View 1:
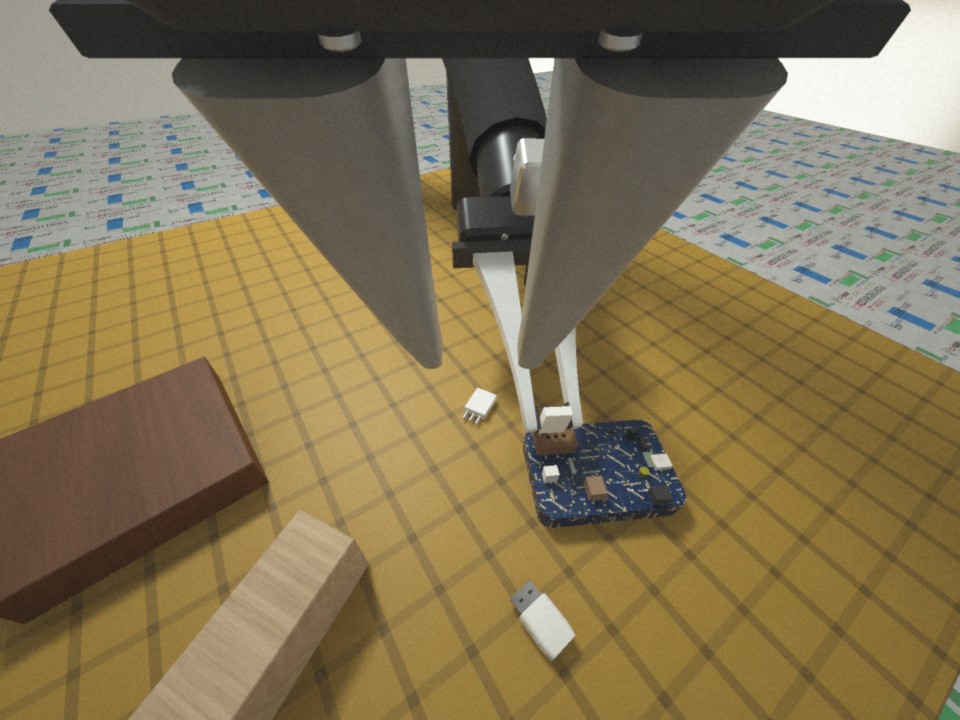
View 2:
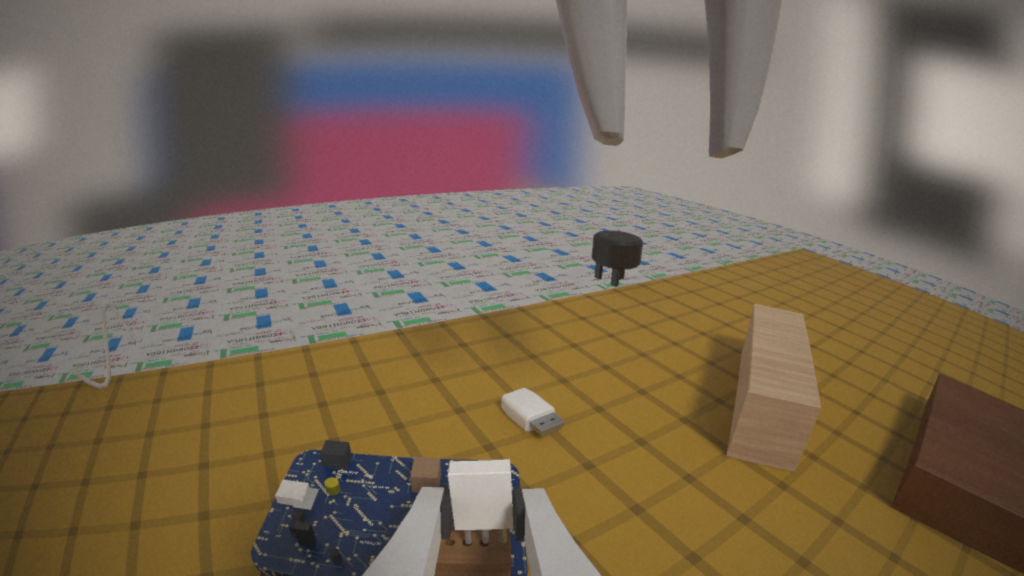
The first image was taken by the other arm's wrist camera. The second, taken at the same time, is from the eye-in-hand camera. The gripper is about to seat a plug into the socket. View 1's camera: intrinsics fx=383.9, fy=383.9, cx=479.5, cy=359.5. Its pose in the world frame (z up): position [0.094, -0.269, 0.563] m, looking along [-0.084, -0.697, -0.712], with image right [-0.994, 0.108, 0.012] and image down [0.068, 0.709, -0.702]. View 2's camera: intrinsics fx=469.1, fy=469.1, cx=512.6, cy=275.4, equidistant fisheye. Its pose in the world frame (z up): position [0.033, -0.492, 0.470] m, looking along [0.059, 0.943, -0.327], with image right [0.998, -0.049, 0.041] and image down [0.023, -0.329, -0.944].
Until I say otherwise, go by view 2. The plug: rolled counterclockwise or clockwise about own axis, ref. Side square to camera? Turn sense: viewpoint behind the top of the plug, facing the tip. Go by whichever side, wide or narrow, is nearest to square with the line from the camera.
clockwise
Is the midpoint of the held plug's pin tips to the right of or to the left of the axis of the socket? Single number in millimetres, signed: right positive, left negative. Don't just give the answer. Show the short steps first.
Tip at (485, 541), socket at (466, 542)
Gap along the axis ≈ 1.7 mm
Pushed straight in, it lands at (485, 544)
Its miss has a component of 18.9 px right
Scale that way ≈ 3.37 px/mm
Offset = 18.9 / 3.37 = 5.6 mm
Final answer: 5.6
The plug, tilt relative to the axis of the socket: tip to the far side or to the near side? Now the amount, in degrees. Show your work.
If it were straight, the plug would be seen about 38° from end-on
It's seen about 45° from end-on
Its top leans 45 - 38 = 7° to the far side, so its tip points to the near side
Final answer: near side, 7°
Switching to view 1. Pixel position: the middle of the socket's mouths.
(555, 436)
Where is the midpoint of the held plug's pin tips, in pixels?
(547, 434)
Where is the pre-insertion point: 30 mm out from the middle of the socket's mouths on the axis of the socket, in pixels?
(563, 407)
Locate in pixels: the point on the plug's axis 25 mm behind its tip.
(557, 414)
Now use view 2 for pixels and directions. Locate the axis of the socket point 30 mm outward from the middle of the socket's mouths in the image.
(464, 472)
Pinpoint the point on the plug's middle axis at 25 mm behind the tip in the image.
(480, 476)
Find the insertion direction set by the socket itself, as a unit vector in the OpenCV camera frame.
[-0.04, 0.94, 0.33]
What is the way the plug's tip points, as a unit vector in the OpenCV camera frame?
[0.03, 0.97, 0.22]
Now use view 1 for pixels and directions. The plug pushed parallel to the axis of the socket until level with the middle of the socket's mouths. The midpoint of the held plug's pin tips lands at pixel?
(547, 435)
